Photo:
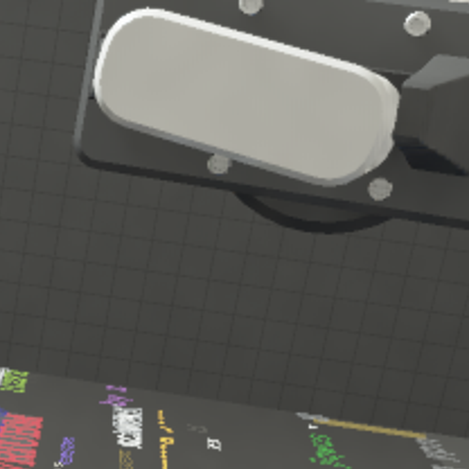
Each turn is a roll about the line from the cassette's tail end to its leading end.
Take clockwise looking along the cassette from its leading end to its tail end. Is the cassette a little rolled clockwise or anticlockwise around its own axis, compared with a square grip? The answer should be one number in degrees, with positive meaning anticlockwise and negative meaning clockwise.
-8
